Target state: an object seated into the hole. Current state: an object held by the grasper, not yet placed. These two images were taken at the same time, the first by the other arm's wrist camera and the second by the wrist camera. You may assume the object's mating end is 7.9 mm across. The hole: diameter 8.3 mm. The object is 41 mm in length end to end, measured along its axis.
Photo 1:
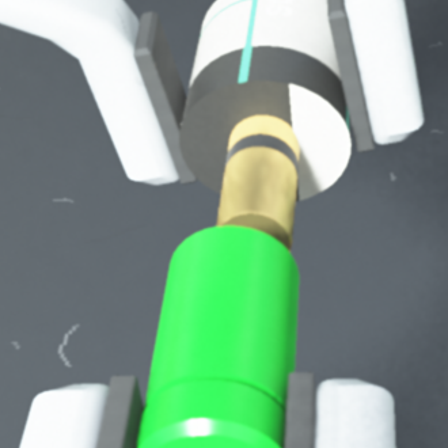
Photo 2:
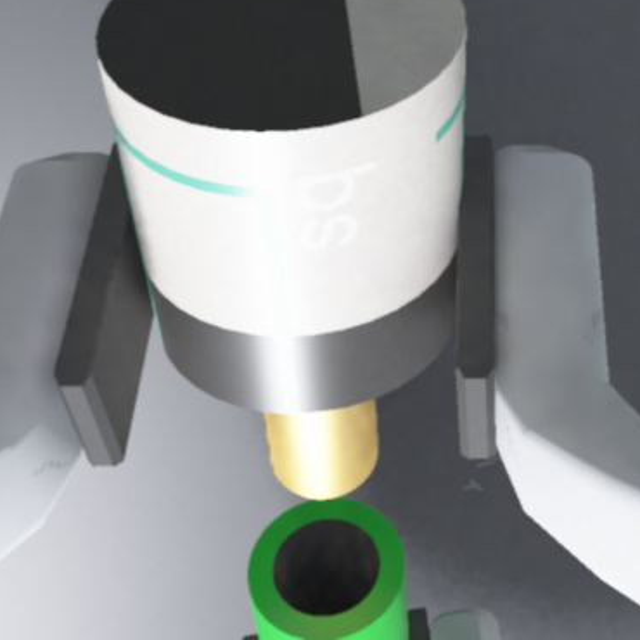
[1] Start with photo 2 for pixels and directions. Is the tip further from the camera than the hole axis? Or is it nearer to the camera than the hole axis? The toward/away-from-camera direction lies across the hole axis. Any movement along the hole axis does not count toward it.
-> further
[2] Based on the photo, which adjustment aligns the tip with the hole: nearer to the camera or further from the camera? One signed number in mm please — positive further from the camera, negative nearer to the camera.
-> -3.6
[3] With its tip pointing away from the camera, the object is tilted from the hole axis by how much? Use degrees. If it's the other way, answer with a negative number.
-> 0
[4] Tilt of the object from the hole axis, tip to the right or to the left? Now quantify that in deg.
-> 1° left
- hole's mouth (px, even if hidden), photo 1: x=234, y=277
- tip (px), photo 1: x=253, y=242
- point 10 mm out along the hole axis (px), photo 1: x=242, y=212
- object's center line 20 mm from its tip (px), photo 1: x=266, y=132
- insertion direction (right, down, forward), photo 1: [0.01, 0.70, -0.72]
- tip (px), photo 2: x=324, y=454
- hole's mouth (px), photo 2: x=326, y=566
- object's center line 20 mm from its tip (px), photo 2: x=308, y=280
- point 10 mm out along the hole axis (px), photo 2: x=317, y=496
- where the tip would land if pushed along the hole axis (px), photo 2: x=332, y=522
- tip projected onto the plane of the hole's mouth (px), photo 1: x=247, y=306
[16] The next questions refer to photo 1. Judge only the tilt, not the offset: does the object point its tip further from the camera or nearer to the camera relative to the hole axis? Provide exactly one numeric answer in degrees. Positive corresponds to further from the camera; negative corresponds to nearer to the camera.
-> 0
